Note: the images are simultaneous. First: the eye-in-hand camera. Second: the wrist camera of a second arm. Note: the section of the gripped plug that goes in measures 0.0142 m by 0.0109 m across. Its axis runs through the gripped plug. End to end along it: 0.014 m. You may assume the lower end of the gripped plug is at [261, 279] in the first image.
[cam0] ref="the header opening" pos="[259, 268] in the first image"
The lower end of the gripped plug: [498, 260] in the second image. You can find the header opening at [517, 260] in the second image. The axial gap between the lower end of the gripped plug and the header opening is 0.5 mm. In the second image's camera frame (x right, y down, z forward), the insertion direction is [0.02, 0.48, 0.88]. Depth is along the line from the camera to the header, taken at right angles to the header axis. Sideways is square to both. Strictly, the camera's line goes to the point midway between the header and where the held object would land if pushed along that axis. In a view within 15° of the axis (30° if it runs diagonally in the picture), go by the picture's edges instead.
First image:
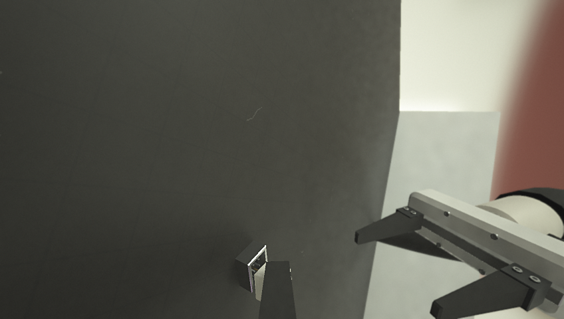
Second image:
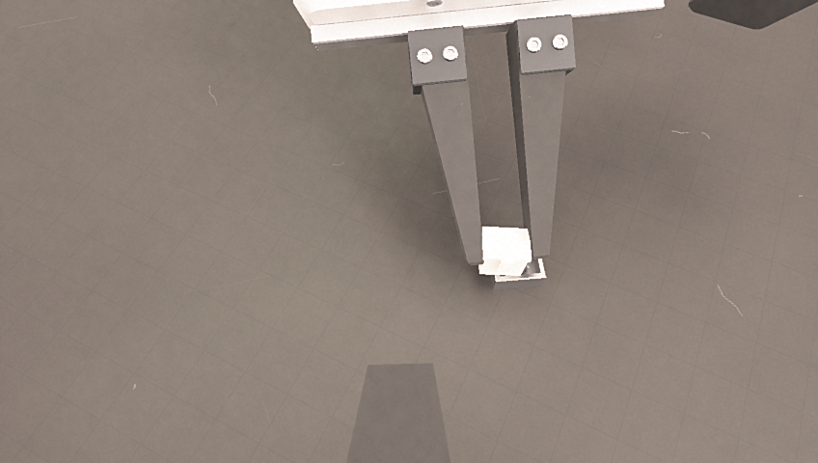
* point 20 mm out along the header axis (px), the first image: [295, 286]
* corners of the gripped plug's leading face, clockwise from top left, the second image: [478, 245], [518, 247], [519, 276], [479, 274]
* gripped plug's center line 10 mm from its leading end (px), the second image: [504, 248]
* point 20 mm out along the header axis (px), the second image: [527, 233]
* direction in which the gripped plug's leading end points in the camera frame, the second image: [-0.03, 0.48, 0.88]
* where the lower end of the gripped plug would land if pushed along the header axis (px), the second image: [498, 261]
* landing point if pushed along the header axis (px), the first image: [260, 278]

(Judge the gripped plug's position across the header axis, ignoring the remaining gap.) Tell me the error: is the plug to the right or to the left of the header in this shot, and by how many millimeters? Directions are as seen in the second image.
To the left, 6 millimeters

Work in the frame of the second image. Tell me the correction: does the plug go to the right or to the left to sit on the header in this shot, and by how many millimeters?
To the right, 6 millimeters

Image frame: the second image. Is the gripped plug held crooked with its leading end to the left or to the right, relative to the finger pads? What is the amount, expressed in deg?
left, 5°

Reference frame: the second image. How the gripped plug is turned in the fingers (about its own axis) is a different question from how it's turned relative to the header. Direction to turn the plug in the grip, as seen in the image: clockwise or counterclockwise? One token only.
counterclockwise

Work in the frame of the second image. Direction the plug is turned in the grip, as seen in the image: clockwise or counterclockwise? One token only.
clockwise

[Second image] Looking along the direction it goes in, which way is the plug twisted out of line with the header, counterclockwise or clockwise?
It's twisted 7° clockwise out of line.

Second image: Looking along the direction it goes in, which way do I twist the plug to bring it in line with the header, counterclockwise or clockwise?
Twist it 7° counterclockwise.

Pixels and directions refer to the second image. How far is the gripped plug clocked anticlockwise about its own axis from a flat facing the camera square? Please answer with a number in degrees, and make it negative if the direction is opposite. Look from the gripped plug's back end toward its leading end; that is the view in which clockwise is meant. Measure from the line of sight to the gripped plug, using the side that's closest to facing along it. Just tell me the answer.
23

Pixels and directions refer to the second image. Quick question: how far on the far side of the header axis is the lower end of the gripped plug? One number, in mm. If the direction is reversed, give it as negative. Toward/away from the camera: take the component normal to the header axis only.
-3

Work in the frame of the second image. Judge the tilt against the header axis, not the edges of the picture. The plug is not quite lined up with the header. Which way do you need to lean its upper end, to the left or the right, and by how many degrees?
To the left, 3°
